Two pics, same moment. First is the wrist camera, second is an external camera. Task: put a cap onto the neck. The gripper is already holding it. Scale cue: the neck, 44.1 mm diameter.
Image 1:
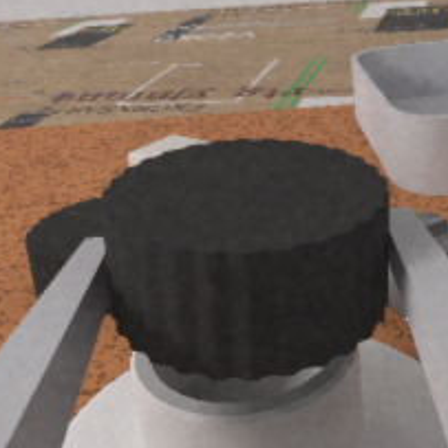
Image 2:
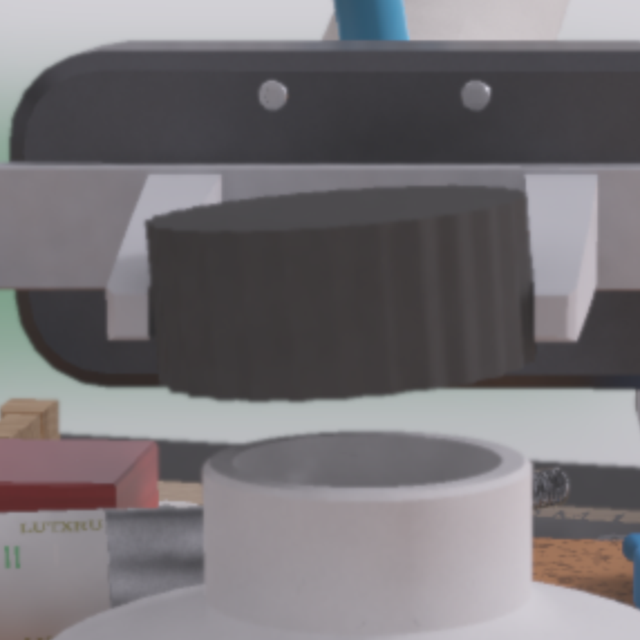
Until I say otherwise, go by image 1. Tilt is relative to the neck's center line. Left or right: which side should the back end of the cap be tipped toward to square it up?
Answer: Left
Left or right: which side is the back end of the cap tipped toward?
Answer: Right
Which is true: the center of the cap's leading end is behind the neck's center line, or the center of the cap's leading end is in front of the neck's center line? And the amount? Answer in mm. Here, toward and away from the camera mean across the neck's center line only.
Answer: 3.4 mm in front
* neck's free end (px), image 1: (243, 339)
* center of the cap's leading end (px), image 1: (249, 292)
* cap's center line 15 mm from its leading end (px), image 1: (246, 218)
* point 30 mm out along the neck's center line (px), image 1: (225, 197)
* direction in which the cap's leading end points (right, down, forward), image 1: [0.04, 0.97, 0.25]
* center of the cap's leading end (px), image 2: (348, 367)
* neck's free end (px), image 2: (367, 459)
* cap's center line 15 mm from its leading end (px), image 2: (339, 255)
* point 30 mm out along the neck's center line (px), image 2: (366, 235)
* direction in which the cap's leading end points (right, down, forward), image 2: [0.07, 0.97, 0.22]
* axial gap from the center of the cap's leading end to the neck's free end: 12.0 mm
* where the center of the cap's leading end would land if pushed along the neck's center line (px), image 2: (349, 455)
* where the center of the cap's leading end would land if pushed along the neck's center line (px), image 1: (256, 348)
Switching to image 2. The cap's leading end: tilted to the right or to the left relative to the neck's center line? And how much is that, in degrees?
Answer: 4 deg right
